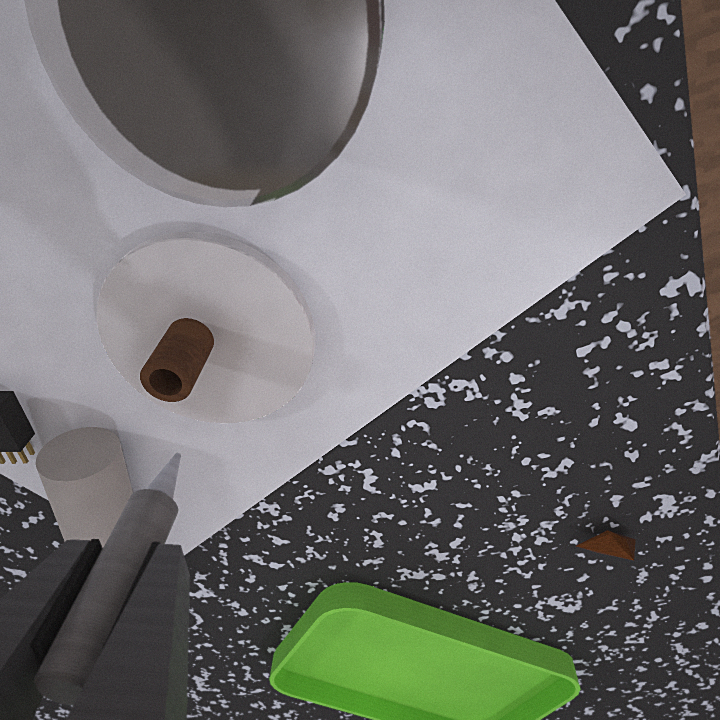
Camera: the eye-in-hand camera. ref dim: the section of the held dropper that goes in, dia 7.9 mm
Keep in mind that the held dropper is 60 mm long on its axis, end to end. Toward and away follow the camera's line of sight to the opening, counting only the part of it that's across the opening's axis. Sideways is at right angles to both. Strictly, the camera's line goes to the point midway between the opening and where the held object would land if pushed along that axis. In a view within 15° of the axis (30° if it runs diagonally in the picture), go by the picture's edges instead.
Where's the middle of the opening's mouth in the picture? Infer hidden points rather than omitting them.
[165, 382]
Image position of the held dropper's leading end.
[178, 454]
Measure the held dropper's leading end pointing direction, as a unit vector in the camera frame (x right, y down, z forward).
[0.08, -0.58, 0.81]
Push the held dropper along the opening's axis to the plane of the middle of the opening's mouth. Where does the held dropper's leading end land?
[209, 387]
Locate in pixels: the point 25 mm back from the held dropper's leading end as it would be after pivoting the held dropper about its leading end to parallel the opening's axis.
[143, 531]
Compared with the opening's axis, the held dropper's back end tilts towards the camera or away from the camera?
Away
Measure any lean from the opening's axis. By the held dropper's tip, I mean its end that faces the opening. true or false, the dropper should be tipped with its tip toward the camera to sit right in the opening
false
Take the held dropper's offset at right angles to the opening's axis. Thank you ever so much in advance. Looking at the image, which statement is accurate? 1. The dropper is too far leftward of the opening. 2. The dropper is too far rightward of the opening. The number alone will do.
2
